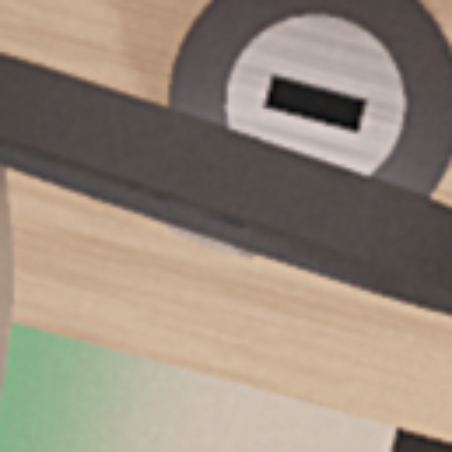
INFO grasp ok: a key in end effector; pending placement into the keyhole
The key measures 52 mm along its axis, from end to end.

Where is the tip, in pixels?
(221, 236)

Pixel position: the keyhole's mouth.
(315, 103)

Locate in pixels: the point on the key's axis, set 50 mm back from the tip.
(211, 168)

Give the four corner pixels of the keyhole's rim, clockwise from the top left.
(272, 73), (367, 99), (358, 134), (262, 107)

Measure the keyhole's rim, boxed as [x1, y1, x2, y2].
[262, 73, 367, 134]

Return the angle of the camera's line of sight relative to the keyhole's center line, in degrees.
8°

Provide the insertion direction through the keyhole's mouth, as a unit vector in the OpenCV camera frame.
[0.00, 0.04, 1.00]

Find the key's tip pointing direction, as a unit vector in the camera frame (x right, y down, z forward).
[0.00, 0.04, 1.00]

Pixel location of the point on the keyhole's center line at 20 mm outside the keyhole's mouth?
(332, 57)

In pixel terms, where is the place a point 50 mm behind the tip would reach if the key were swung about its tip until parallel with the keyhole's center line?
(211, 168)

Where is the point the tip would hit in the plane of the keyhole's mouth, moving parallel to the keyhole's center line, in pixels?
(222, 238)

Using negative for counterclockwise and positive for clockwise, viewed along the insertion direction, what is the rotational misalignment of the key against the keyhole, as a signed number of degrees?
+3°

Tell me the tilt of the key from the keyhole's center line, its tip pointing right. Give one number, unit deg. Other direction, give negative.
0

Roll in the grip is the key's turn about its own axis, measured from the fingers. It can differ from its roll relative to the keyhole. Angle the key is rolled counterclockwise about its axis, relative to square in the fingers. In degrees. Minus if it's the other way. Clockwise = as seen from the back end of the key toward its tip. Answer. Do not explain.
-19

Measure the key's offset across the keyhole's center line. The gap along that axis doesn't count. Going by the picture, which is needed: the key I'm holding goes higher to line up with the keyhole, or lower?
higher
